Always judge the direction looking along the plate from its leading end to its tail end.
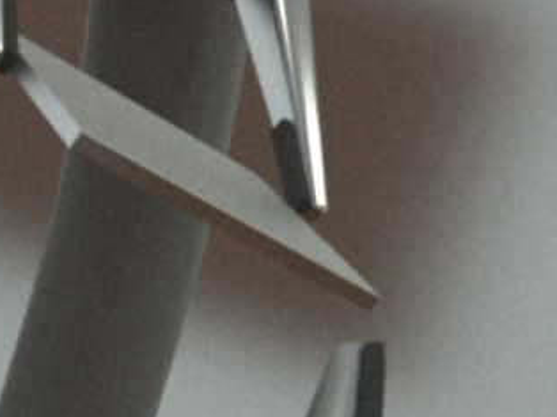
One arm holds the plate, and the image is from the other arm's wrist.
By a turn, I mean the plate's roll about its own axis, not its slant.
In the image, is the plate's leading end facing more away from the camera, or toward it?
Toward

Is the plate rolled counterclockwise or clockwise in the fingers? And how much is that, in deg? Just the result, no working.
Clockwise, 3 degrees
